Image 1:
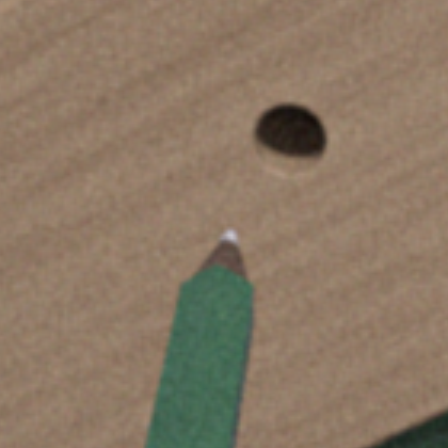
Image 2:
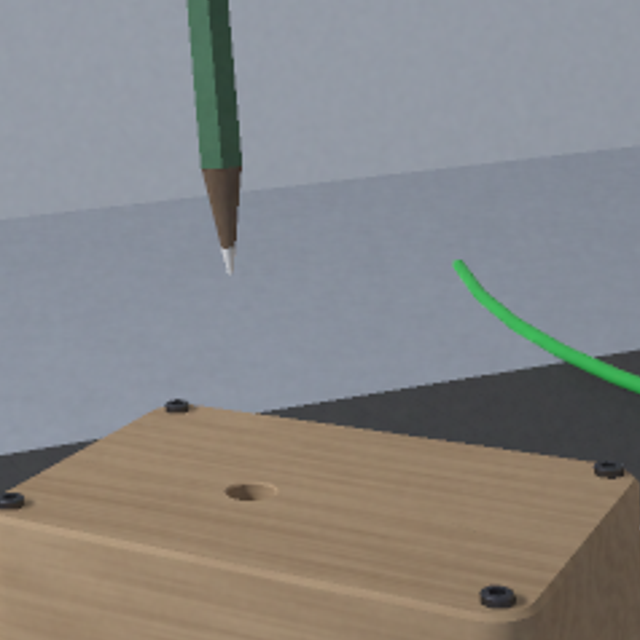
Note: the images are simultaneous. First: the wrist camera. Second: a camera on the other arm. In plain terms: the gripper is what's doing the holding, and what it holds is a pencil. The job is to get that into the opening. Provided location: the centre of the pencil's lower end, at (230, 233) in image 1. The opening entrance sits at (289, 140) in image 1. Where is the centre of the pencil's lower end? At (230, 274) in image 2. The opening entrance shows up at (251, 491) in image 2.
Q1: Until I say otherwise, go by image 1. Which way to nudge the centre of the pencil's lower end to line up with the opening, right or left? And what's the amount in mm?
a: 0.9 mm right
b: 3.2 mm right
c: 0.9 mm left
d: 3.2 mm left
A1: b
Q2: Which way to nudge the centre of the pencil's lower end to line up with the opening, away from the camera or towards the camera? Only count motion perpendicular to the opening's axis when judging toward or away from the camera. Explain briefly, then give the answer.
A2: Image 1: leading end at (230, 233), opening at (289, 140)
Image 2: leading end at (230, 274), opening at (251, 491)
Let g be the gap along the axis, d the offset away from image 1's camera, and s the offset to the right in image 1
s ≈ -3.2 mm
In image 1 it looks 11.1 mm out along the axis: 0.35 g + 0.94 d + 0.01 s = 11.1
In image 2 it looks 35.6 mm out along the axis: 0.94 g + 0.09 d + 0.33 s = 35.6
Solving: g = 39.3 mm, d = -2.8 mm
=> away
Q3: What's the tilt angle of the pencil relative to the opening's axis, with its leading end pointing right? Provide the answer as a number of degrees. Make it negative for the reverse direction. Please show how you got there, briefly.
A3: Leading end at (230, 233)
30 mm back along its center line: (209, 347)
If it were straight, that would be at (193, 348)
The difference has a component of 15.1 px right
At about 10.58 px/mm, that's 15.1 / 10.58 = 1.4 mm
Its tail end leans asin(1.4 / 30) = 3° that way, so its leading end points left
=> -3
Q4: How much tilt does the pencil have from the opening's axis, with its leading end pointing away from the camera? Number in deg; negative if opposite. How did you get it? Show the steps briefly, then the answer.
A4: Leading end at (230, 233)
30 mm back along its center line: (209, 347)
If it were straight, that would be at (193, 348)
The difference has a component of 5.7 px towards the camera
At about 9.5 px/mm, that's 5.7 / 9.5 = 0.6 mm
Its tail end leans asin(0.6 / 30) = 1° that way, so its leading end points away from the camera
=> +1
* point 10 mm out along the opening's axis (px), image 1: (281, 169)
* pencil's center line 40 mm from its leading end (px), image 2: (211, 45)
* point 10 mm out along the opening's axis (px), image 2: (248, 434)
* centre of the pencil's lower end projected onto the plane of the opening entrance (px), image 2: (242, 499)
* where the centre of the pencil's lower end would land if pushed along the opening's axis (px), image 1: (270, 112)
